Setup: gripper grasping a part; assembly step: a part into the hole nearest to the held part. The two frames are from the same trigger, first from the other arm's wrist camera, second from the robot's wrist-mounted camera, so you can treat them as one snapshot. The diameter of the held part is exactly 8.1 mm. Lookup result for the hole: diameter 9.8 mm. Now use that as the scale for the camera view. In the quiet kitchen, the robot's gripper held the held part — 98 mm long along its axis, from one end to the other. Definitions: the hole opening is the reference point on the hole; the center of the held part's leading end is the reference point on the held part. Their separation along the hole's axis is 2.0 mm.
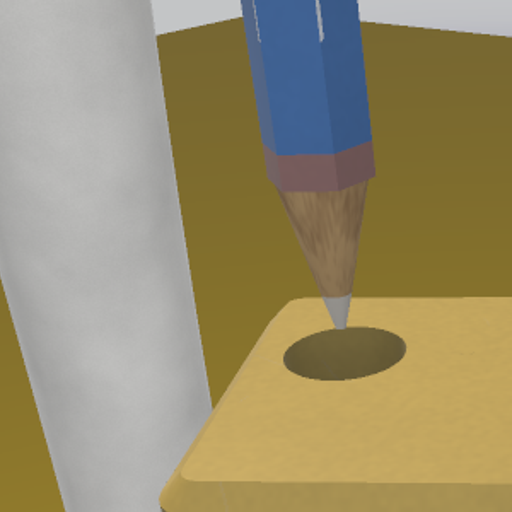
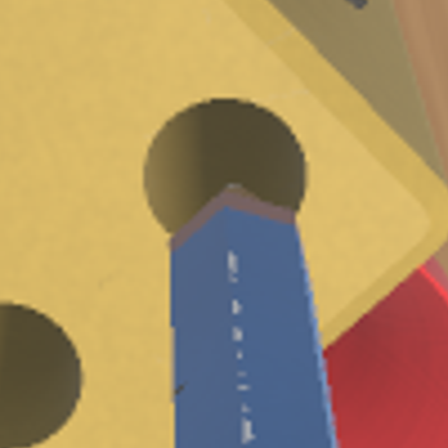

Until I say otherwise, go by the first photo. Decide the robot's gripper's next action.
It's lined up and straight, so slide it straight in.
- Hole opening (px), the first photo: x=345, y=352
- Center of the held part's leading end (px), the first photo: x=340, y=327
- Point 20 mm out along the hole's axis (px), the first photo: x=313, y=98
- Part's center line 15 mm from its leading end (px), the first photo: x=316, y=139
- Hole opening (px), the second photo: x=225, y=177
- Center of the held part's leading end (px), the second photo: x=233, y=190
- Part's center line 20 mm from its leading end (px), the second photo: x=244, y=308
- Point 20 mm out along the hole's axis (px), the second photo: x=233, y=293
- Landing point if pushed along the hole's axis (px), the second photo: x=232, y=179
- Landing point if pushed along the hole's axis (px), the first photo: x=343, y=350
